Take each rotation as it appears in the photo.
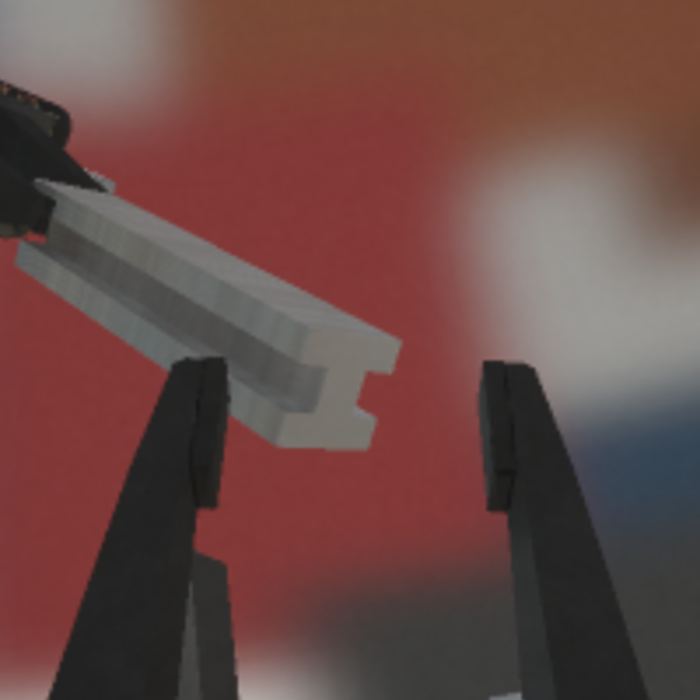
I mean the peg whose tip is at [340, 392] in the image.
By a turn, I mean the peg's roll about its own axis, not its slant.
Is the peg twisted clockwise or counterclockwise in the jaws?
Counterclockwise
